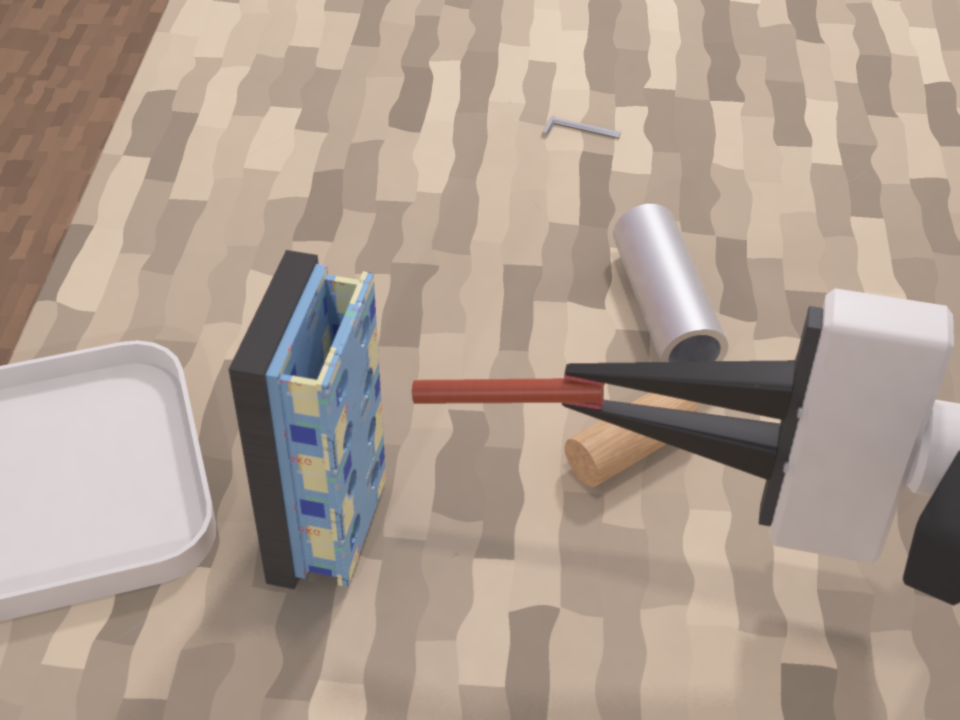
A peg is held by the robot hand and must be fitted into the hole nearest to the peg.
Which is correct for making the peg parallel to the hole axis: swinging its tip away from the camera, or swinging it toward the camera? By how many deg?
toward, 4 degrees

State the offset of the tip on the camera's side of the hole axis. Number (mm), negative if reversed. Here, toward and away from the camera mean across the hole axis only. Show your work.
Tip at (414, 391), hole at (368, 382)
Gap along the axis ≈ 21.0 mm
Pushed straight in, it lands at (369, 384)
Its miss has a component of 1.6 px away from the camera
Scale that way ≈ 0.49 px/mm
Offset = 1.6 / 0.49 = 3.3 mm
So: -3.3

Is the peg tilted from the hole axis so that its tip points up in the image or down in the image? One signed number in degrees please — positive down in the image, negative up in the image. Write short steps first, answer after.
Tip at (414, 391)
50 mm back along its center line: (523, 390)
If it were straight, that would be at (523, 410)
The difference has a component of 19.7 px up in the image
At about 2.25 px/mm, that's 19.7 / 2.25 = 8.8 mm
Its tail end leans asin(8.8 / 50) = 10° that way, so its tip points down in the image
So: 10

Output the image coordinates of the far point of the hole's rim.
(371, 383)

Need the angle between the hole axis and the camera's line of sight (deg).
77 degrees

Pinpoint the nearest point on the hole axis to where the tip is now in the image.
(413, 390)
